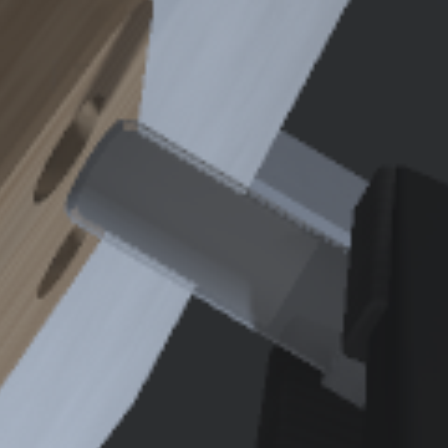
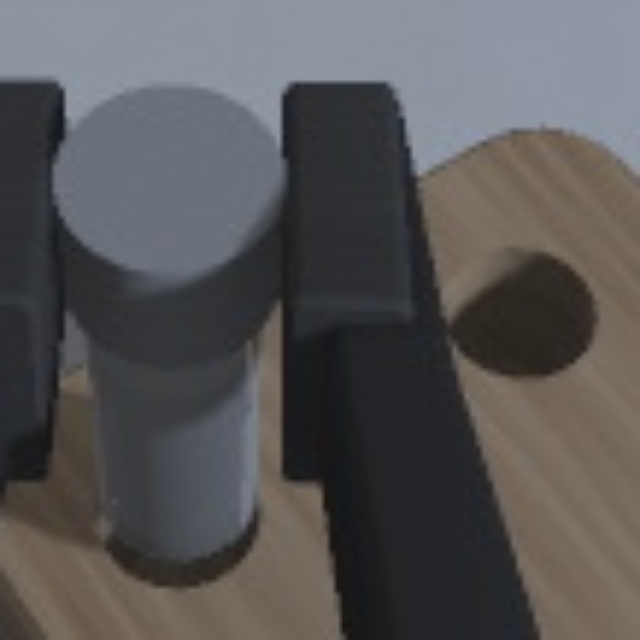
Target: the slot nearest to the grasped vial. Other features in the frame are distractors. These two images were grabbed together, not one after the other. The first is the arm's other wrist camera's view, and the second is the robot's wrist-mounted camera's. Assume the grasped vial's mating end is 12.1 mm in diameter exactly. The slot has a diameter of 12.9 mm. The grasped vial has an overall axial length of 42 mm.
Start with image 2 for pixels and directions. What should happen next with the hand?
It's lined up and straight, so guide it straight in.
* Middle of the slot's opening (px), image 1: (68, 149)
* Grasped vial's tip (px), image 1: (94, 165)
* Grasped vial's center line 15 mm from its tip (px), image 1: (222, 241)
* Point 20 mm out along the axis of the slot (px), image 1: (240, 250)
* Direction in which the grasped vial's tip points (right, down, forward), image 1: [-0.85, -0.52, -0.06]
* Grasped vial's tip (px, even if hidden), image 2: (178, 494)
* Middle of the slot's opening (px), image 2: (178, 512)
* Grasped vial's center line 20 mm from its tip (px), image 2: (174, 360)
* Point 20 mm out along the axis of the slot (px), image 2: (173, 382)
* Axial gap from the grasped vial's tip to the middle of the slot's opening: 3 mm
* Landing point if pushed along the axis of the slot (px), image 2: (178, 513)
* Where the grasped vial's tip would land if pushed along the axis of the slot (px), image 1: (68, 149)
